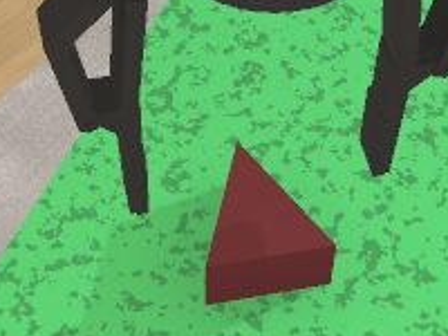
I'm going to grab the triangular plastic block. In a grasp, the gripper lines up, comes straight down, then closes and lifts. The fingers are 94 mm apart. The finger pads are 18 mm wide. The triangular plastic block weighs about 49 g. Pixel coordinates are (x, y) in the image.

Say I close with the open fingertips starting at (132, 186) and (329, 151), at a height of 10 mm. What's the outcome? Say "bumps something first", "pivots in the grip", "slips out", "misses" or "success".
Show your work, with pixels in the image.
Way in: clear.
The fingers overlap it by 20 mm from their tips.
Width at the pads: 8 mm
Once gripped, the pads press on it about 25° from head-on.
Weight: about 49 g
Center of mass: (257, 236), 39 mm horizontally from the middle of where it's gripped
The pads can hold that.
Answer: success
